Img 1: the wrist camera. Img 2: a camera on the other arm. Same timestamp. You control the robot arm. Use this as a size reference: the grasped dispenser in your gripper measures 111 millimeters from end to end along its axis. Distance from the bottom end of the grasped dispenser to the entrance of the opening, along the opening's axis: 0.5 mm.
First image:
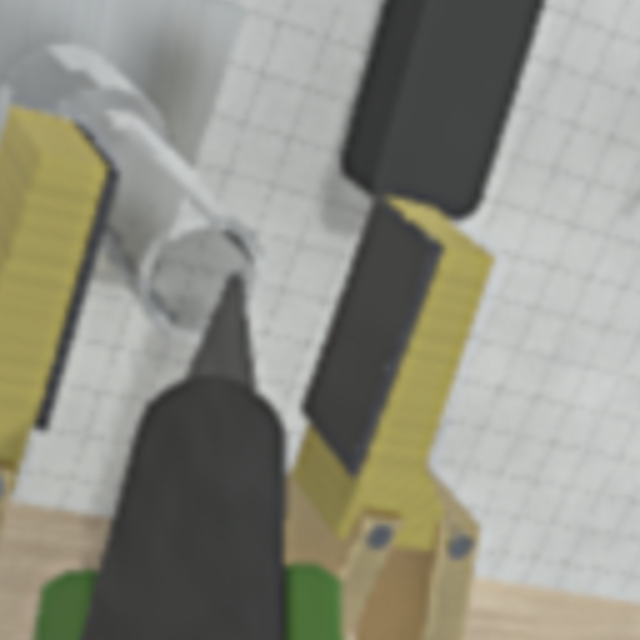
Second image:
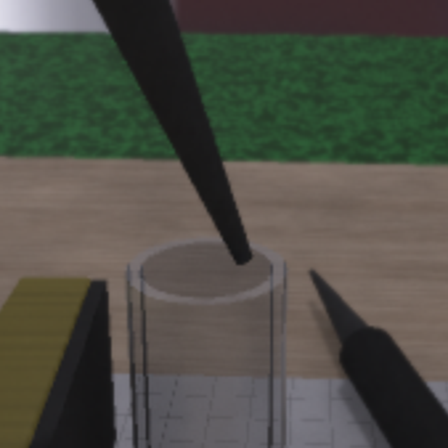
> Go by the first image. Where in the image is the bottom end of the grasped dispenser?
[236, 279]
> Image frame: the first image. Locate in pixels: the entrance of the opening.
[203, 280]
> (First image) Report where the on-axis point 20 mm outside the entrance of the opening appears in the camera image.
[252, 338]
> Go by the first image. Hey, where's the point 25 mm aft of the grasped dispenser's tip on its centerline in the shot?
[225, 347]
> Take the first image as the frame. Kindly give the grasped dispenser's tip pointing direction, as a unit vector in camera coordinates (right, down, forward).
[0.00, -0.42, 0.91]
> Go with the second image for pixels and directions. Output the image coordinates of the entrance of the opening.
[206, 268]
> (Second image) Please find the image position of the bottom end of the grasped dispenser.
[244, 259]
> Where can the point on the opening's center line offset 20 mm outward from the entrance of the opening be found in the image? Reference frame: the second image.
[203, 92]
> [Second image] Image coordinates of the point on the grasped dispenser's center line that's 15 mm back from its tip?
[193, 141]
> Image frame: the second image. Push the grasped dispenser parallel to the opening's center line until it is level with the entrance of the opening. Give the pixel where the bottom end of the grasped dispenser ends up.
[244, 264]
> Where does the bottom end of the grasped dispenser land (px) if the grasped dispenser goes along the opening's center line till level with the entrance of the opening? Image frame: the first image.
[234, 277]
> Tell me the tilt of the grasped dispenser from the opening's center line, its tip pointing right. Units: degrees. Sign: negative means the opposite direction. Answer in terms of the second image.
20.8
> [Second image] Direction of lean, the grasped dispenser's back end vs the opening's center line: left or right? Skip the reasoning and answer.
Left
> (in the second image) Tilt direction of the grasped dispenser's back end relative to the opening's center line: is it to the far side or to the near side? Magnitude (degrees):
Near side, 2.8 deg
